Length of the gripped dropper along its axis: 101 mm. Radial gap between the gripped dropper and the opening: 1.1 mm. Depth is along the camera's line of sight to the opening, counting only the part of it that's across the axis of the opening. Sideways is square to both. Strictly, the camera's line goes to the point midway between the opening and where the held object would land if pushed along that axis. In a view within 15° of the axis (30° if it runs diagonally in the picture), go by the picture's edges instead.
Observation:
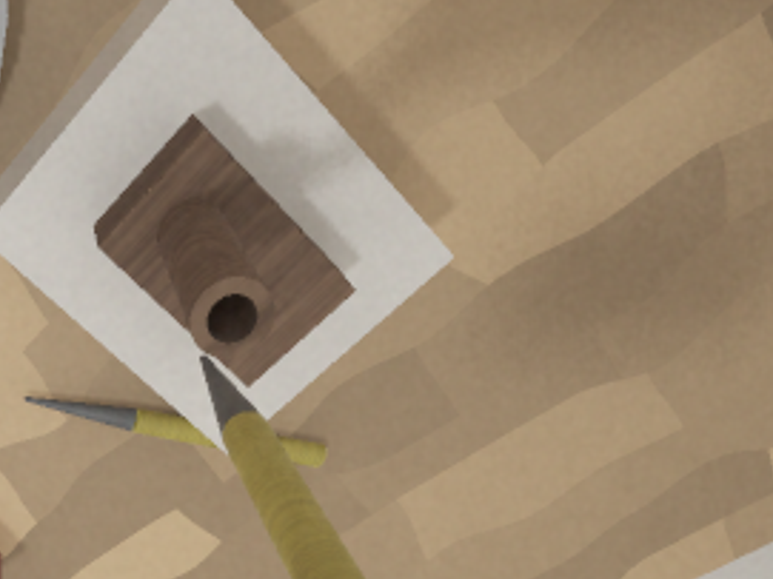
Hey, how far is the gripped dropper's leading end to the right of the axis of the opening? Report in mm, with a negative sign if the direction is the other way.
-8
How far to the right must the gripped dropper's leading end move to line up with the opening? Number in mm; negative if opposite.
+8
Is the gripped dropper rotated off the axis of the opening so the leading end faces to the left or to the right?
Left
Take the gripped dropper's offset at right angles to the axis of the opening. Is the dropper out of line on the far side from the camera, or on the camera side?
On the far side from the camera, 4 mm.
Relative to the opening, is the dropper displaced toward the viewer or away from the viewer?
Away from the viewer
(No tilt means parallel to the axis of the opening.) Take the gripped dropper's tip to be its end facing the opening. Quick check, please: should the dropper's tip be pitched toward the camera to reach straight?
Yes
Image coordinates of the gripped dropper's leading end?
(203, 358)
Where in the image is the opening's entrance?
(232, 318)
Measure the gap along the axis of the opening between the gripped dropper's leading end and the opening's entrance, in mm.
3 mm
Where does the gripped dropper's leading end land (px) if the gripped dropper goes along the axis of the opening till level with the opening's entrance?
(201, 352)
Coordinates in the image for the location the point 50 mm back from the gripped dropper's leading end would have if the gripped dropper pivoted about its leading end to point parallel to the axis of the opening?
(252, 486)
